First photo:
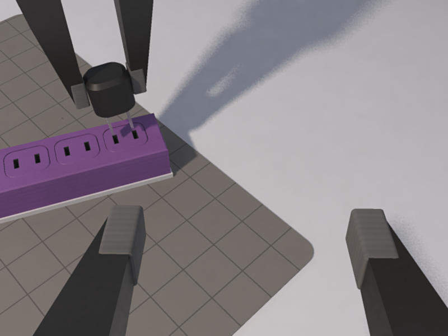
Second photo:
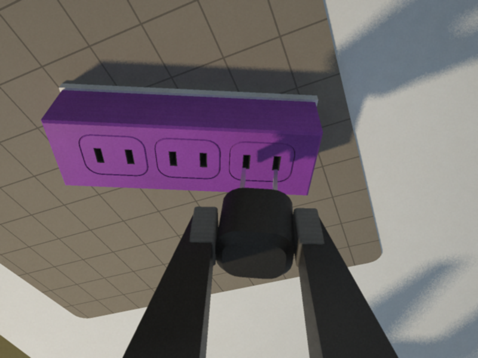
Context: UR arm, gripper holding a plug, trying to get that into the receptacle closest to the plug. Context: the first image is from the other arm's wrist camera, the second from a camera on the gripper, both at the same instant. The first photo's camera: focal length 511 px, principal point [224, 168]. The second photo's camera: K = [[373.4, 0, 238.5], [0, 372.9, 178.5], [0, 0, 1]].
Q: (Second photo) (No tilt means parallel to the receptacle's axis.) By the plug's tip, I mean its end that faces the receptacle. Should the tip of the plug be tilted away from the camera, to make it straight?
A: No

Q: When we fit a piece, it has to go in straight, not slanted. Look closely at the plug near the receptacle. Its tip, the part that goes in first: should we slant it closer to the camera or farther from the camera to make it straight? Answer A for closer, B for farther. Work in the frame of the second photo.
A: A

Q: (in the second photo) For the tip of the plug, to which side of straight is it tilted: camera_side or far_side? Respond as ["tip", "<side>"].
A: ["tip", "far_side"]

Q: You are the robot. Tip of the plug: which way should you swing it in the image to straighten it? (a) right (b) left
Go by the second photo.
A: b

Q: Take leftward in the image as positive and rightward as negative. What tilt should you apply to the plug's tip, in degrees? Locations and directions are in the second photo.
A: 4°

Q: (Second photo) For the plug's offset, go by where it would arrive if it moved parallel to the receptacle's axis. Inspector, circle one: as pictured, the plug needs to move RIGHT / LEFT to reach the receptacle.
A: Right
